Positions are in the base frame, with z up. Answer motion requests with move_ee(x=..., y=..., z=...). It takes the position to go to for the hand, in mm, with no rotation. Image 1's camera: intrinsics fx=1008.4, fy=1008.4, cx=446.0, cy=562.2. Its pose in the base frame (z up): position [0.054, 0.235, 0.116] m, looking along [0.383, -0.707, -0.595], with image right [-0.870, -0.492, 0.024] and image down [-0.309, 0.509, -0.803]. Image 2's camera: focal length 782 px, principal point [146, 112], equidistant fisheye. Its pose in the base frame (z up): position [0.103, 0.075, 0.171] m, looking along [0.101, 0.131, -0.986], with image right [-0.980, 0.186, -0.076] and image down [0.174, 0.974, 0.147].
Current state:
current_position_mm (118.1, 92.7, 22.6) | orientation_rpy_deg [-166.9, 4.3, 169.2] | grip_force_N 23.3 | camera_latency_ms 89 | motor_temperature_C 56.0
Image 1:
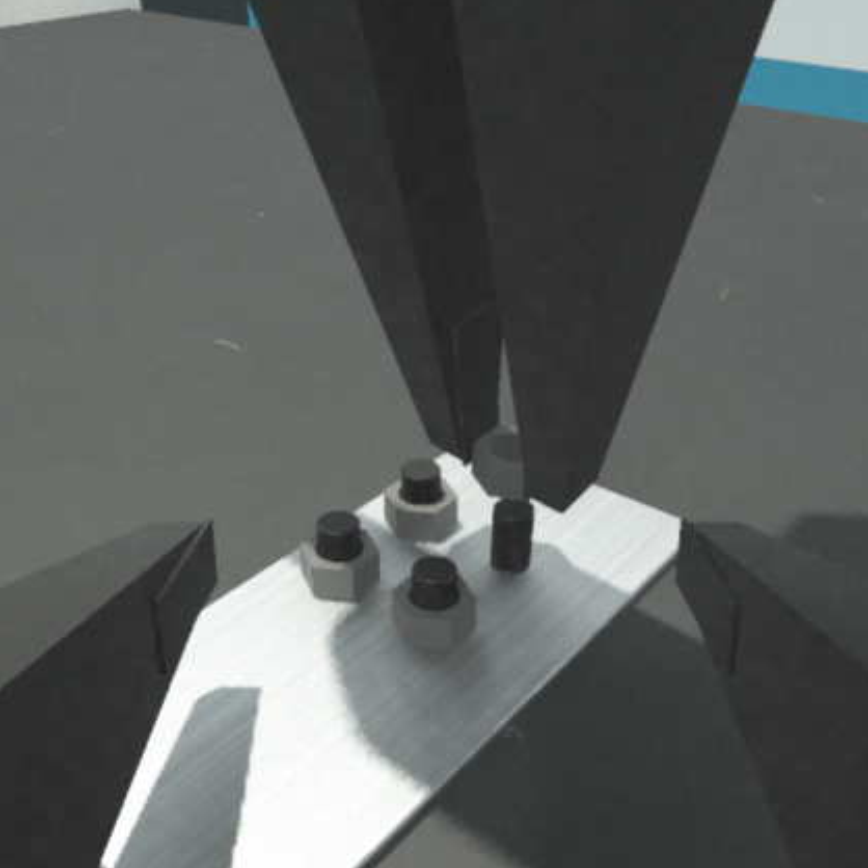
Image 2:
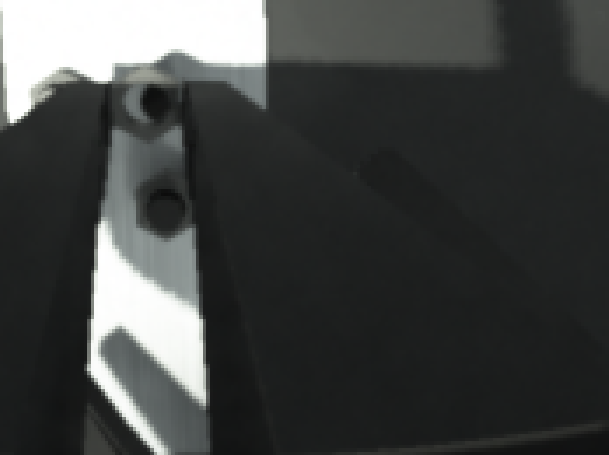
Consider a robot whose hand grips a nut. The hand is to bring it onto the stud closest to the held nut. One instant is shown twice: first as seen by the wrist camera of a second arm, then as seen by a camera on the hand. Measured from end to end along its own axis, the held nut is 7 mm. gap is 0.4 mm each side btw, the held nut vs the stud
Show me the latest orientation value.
[-166.9, 4.3, 169.2]
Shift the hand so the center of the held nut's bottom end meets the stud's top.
move_ee(x=116.3, y=94.4, z=17.9)
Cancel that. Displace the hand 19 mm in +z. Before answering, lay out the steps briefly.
Now at (118.1, 92.7, 22.6)
Move by (0.0, 0.0, 19.0)
x: 118.1 + 0.0 = 118.1
y: 92.7 + 0.0 = 92.7
z: 22.6 + 19.0 = 41.6
Final answer: move_ee(x=118.1, y=92.7, z=41.6)
